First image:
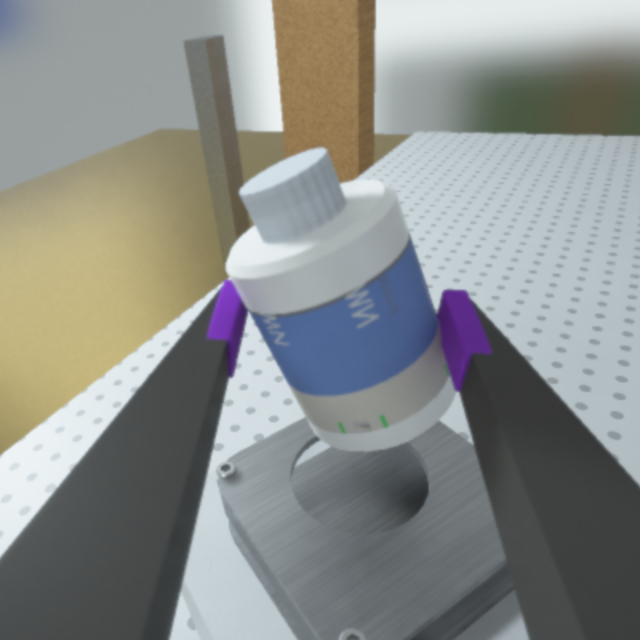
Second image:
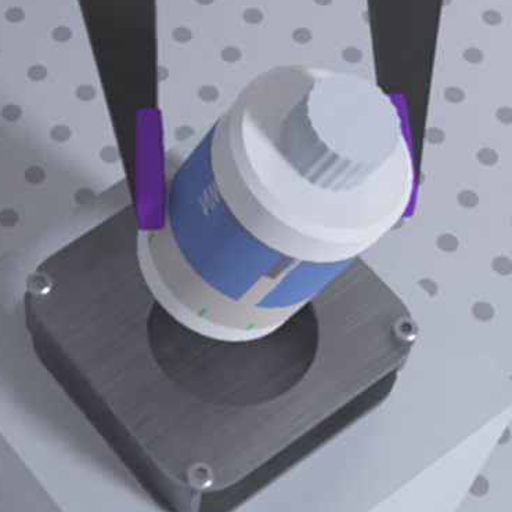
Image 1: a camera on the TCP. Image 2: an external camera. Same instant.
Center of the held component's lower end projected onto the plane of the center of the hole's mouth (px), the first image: (379, 476)
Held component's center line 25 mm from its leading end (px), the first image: (350, 329)
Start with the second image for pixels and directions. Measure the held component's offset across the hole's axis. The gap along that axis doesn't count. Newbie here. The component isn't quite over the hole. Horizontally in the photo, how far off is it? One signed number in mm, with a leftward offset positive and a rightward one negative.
+6.6 mm
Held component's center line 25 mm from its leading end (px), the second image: (262, 214)
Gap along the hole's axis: 32.3 mm
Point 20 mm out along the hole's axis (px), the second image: (239, 290)
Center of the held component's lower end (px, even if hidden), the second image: (216, 262)
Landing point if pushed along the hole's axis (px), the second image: (207, 325)
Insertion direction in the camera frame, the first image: [0.12, 0.80, 0.58]
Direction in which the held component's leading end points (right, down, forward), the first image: [0.43, 0.78, 0.46]
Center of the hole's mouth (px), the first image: (358, 473)
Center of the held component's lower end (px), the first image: (381, 400)
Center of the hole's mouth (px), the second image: (232, 328)
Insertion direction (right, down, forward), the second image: [0.00, 0.48, 0.88]
